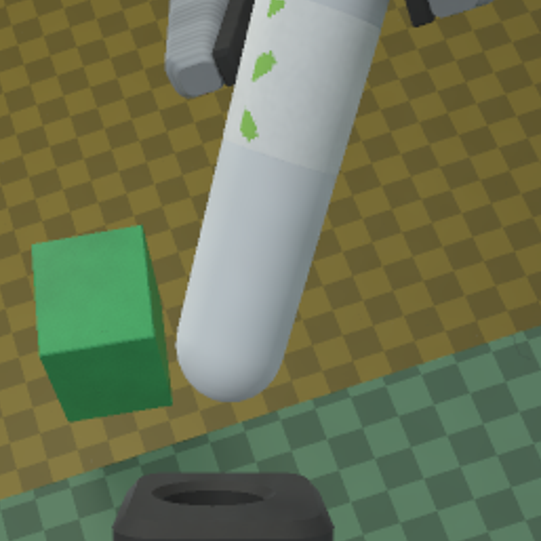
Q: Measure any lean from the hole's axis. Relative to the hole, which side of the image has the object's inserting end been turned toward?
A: Left

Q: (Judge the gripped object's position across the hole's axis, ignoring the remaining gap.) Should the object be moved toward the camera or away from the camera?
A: away from the camera

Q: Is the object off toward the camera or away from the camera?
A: toward the camera

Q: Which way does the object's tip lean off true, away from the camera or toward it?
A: Away

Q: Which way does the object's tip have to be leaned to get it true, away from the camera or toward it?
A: Toward
